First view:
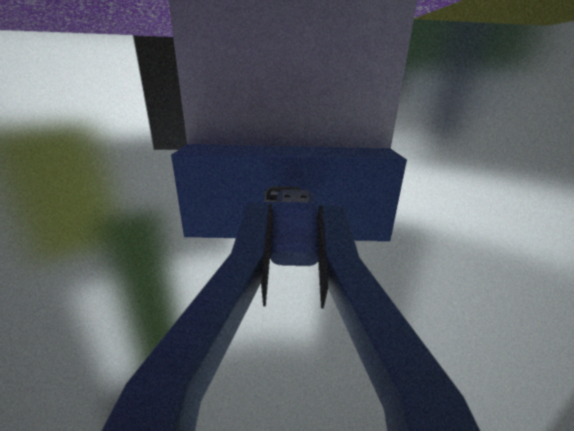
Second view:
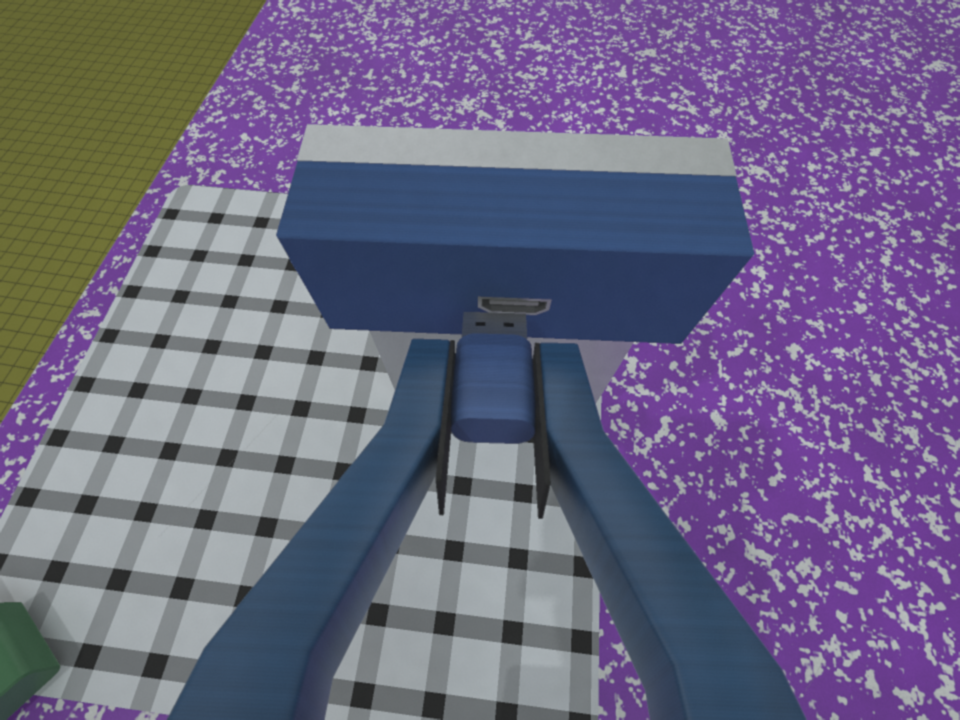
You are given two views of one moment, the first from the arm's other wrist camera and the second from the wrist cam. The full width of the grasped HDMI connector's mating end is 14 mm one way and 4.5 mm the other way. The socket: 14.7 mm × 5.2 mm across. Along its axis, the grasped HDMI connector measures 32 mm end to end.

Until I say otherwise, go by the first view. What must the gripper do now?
Swing the grasped HDMI connector's tail end 19.5° toward the viewer, pivoting on its leading end. Move the grasped HDMI connector 4.3 mm to the left and 1.4 mm away from the viewer. Then slide it straight in.
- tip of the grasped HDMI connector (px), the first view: (295, 193)
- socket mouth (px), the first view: (284, 194)
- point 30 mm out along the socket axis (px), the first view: (283, 229)
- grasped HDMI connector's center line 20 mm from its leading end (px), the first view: (294, 231)
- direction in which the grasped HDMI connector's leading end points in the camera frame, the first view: [0.03, -0.71, 0.71]
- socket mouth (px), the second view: (513, 306)
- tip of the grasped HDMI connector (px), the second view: (494, 319)
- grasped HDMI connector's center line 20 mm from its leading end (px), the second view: (493, 384)
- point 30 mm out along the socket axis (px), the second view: (510, 433)
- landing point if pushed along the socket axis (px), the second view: (494, 308)
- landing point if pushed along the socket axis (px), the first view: (295, 191)
